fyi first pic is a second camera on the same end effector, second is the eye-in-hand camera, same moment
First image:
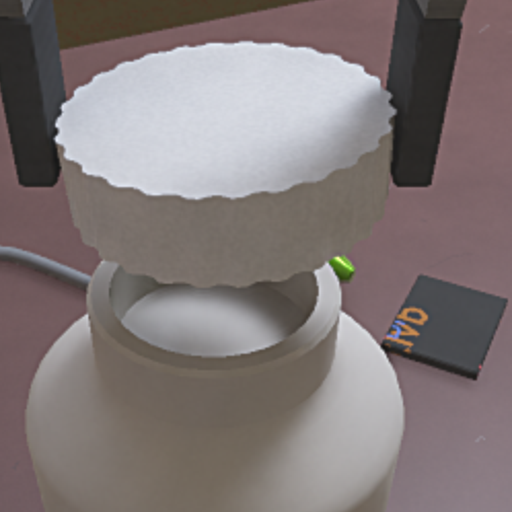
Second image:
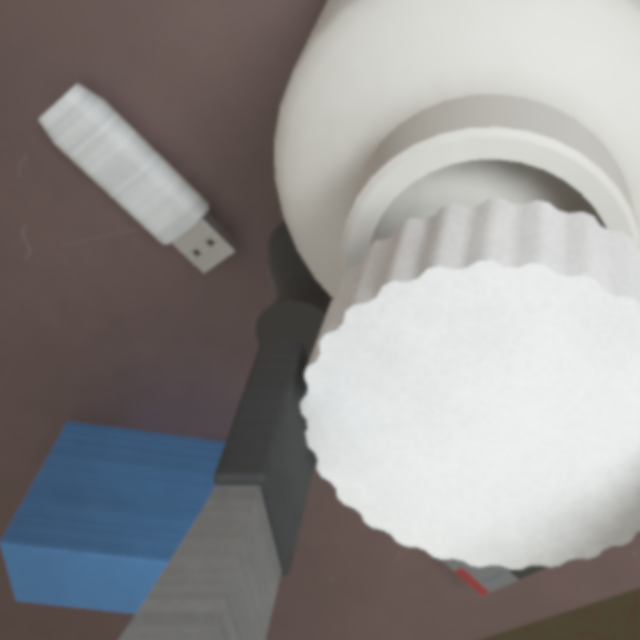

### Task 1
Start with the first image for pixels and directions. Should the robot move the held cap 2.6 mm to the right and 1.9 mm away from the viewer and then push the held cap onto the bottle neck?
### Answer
No. That move goes the wrong way. Swing the held cap's tail end 3° to the right, pivoting on its leading end. Move the held cap 2.6 mm to the left and 1.9 mm away from the viewer. Then slide it straight on.
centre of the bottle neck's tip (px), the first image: (214, 285)
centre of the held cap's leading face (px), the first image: (228, 191)
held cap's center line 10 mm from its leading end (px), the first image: (225, 134)
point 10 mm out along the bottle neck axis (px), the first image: (213, 239)
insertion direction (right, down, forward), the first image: [-0.01, 0.73, 0.68]
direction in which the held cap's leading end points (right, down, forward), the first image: [0.05, 0.74, 0.68]
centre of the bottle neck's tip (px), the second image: (491, 275)
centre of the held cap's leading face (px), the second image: (509, 368)
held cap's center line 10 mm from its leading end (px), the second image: (504, 416)
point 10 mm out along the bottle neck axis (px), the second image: (490, 313)
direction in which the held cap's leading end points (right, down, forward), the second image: [0.06, -0.65, 0.75]
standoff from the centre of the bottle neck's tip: 20.4 mm
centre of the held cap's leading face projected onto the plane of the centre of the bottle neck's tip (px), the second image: (508, 286)
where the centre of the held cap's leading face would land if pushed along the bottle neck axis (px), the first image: (228, 292)
